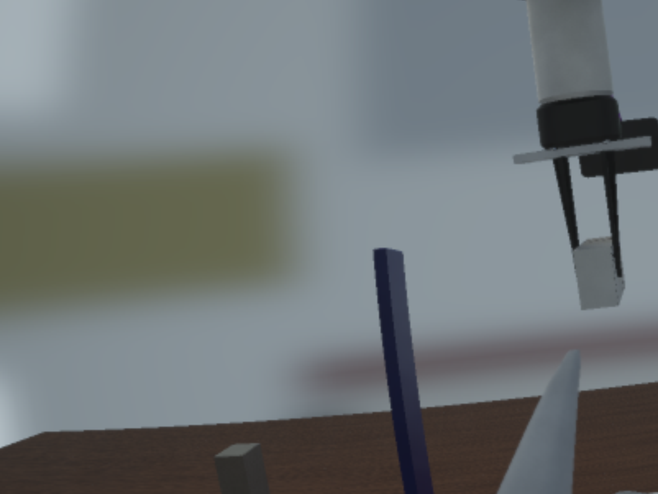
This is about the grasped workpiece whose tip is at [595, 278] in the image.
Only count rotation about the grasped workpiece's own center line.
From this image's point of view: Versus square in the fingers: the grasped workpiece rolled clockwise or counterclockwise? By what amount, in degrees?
0.0 degrees
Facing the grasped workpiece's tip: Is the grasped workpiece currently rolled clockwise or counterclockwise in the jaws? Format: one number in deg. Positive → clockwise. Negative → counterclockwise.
0.0
